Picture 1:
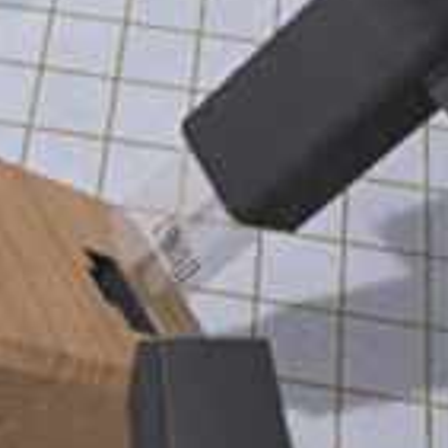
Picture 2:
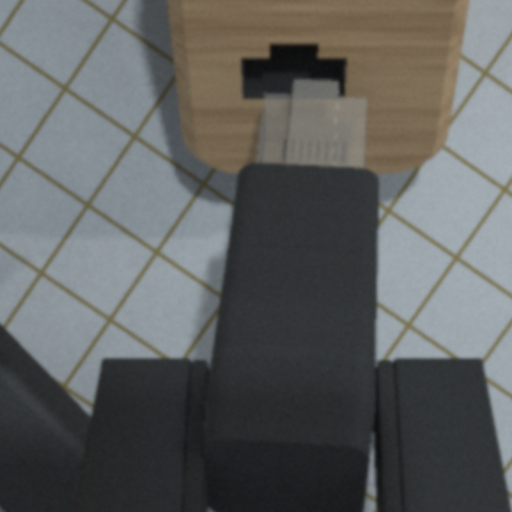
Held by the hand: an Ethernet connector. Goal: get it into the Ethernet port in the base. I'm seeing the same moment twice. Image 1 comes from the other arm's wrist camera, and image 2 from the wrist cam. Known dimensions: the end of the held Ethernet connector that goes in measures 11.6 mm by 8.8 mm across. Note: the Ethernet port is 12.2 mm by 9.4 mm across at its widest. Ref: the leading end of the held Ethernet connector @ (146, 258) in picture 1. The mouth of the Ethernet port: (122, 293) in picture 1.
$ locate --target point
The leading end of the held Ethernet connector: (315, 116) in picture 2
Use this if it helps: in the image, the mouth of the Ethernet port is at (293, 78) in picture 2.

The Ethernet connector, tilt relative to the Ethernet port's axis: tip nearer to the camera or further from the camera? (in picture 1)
further
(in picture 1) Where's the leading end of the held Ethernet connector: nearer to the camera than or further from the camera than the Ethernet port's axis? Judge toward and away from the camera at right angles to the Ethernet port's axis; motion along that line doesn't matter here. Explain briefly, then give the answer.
Picture 1: tip at (146, 258), Ethernet port at (122, 293)
Picture 2: tip at (315, 116), Ethernet port at (293, 78)
Let g be the gap along the axis, d the offset away from picture 1's camera, and s the offset downward in picture 1
s ≈ -1.2 mm
In picture 1 it looks 4.7 mm out along the axis: 0.95 g + 0.32 d = 4.7
In picture 2 it looks 2.5 mm across the axis (right is positive): 0.45 d - 0.89 s = 2.5
Solving: g = 3.9 mm, d = 3.2 mm
Answer: further
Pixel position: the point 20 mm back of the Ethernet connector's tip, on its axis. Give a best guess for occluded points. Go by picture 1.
(266, 151)
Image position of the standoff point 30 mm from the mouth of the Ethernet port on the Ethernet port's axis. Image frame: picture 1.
(320, 124)
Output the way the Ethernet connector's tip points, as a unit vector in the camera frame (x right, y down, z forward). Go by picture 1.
[-0.61, 0.63, 0.48]
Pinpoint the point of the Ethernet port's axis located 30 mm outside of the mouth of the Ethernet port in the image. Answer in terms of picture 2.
(294, 296)
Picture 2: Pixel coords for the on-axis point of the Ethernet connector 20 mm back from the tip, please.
(305, 239)
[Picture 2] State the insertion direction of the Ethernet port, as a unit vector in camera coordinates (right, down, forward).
[0.00, -0.79, 0.61]
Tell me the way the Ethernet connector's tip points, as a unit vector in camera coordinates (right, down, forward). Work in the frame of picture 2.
[0.07, -0.68, 0.73]
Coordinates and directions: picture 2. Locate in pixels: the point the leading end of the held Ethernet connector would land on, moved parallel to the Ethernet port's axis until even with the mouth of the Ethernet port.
(315, 91)
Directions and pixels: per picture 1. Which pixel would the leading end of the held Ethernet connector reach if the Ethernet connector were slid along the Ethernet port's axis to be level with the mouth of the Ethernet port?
(121, 279)
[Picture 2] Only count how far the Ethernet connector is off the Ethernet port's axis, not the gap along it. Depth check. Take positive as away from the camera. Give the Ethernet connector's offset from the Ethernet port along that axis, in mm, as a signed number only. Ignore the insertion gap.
+2.2
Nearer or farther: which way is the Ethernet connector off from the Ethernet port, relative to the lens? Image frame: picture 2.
Farther
